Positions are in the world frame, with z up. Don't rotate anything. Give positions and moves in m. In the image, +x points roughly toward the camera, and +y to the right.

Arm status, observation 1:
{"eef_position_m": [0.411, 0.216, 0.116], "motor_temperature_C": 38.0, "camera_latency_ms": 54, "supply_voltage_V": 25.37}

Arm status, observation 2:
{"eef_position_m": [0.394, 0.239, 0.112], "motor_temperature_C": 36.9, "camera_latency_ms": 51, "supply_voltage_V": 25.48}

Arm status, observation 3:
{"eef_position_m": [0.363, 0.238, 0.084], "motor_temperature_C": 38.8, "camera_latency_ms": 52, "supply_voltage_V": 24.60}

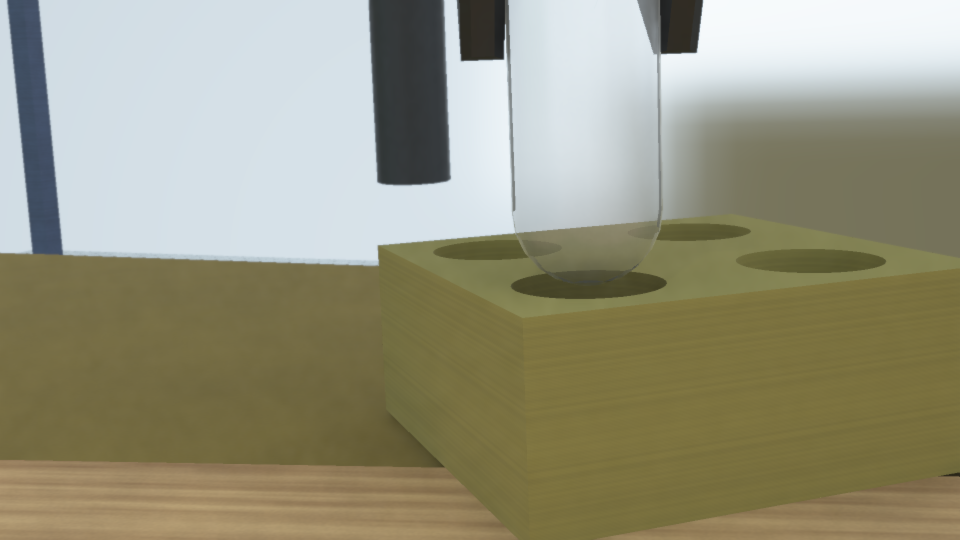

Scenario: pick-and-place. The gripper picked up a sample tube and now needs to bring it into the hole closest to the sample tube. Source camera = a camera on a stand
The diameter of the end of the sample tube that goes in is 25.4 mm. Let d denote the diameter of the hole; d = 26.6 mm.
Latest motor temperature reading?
38.8 C
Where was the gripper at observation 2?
[0.394, 0.239, 0.112]
